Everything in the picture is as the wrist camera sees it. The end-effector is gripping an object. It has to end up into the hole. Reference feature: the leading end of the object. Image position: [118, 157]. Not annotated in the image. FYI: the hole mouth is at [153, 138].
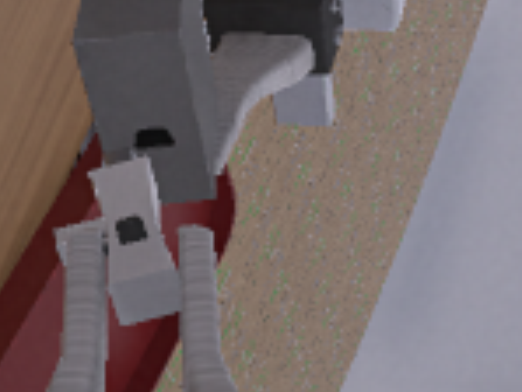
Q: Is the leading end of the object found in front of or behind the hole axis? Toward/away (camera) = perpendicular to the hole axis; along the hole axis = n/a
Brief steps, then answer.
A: Tip at [118, 157], hole at [153, 138]
Gap along the axis ≈ 12.4 mm
Pushed straight in, it lands at [126, 100]
Its miss has a component of 34.5 px toward the viewer
Scale that way ≈ 5.4 px/mm
Offset = 34.5 / 5.4 = 6.4 mm
Answer: in front
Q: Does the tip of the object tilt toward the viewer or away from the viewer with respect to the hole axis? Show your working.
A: Tip at [118, 157]
20 mm back along its center line: [138, 250]
If it were straight, that would be at [104, 268]
The difference has a component of 17.9 px toward the viewer
At about 5.81 px/mm, that's 17.9 / 5.81 = 3.1 mm
Its back end leans asin(3.1 / 20) = 9° that way, so its tip points away from the viewer
Answer: away
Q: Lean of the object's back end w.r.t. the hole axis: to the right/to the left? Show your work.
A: Tip at [118, 157]
20 mm back along its center line: [138, 250]
If it were straight, that would be at [104, 268]
The difference has a component of 31.8 px to the right
At about 8.59 px/mm, that's 31.8 / 8.59 = 3.7 mm
Its back end leans asin(3.7 / 20) = 11° that way, so its tip points to the left
Answer: right
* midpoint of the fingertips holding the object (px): [141, 247]
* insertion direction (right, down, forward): [0.07, -0.53, 0.85]
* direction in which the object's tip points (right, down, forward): [-0.13, -0.40, 0.91]
